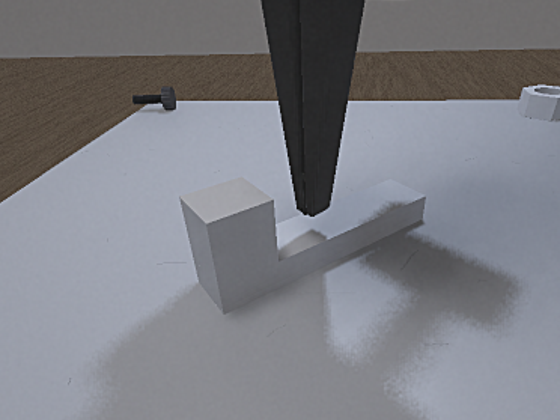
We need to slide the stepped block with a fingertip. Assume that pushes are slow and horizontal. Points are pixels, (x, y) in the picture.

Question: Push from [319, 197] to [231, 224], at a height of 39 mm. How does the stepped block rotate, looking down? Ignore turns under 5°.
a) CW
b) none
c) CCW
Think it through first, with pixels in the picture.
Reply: In the picture, it goes mostly left.
The center of mass is at [295, 234]. Projected to the push's height, it's at [293, 190].
The push's line passes below the center of mass.
Pushing left, below the center of mass, turns it clockwise.
Answer: a
